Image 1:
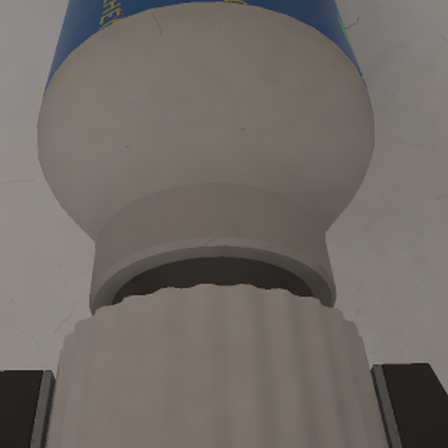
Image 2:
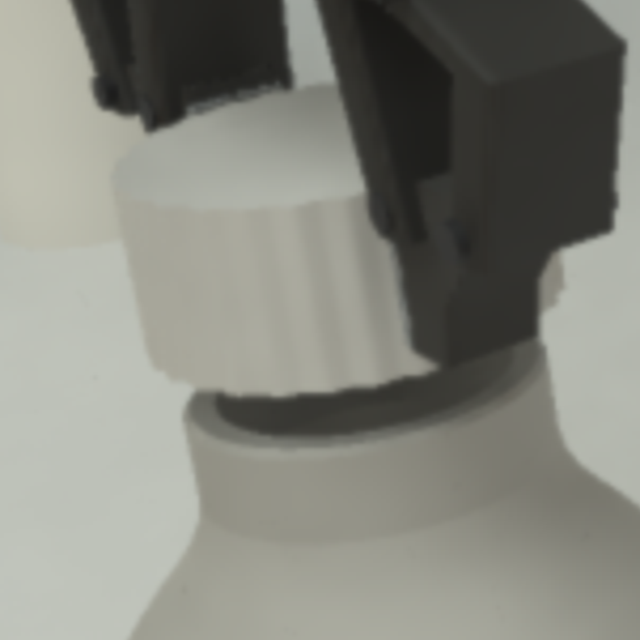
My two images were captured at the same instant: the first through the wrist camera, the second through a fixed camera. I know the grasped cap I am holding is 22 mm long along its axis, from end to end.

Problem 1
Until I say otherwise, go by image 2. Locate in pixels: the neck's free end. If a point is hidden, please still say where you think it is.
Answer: [365, 375]
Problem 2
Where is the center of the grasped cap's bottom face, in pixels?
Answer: [358, 311]
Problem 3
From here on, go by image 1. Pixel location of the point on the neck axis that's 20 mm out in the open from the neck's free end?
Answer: [218, 440]
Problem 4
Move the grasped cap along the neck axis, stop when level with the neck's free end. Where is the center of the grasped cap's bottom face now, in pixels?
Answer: [210, 312]
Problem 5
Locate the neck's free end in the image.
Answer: [213, 311]
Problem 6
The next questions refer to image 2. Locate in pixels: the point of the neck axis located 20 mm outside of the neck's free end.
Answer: [337, 216]
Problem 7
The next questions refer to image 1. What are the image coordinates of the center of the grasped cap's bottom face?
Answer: [211, 359]
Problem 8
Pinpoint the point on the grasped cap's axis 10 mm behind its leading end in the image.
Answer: [214, 427]
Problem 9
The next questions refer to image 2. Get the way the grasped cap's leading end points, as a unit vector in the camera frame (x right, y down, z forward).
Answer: [0.11, 0.94, 0.32]
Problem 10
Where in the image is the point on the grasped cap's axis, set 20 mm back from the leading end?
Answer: [329, 150]
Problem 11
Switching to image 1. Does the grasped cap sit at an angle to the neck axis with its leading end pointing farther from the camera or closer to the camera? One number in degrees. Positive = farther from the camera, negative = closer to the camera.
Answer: 0
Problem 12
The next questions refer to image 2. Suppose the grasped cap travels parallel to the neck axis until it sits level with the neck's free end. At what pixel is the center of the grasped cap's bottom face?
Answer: [369, 375]
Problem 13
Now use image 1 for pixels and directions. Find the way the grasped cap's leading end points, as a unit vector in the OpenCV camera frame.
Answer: [-0.02, -0.68, 0.74]
